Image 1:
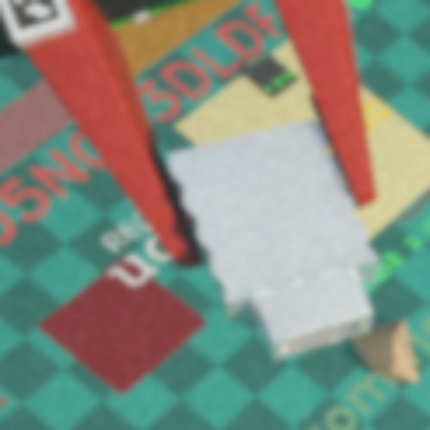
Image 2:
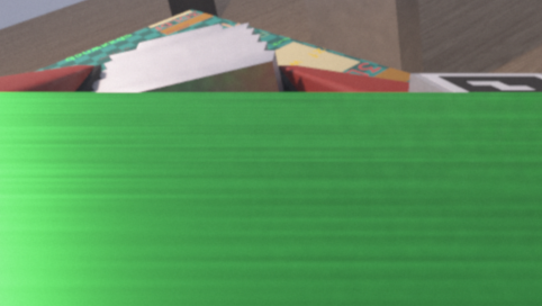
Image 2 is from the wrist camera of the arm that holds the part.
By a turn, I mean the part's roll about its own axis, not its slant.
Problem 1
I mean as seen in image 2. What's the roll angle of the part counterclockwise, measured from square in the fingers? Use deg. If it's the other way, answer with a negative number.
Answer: 13.5
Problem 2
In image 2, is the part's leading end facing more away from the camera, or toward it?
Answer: Away
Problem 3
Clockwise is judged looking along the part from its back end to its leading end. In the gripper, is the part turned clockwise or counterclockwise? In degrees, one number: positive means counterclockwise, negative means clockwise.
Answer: 13.5
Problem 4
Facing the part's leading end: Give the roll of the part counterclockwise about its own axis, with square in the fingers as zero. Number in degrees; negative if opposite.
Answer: -13.5
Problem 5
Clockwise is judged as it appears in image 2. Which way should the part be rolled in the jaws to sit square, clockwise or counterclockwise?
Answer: Clockwise
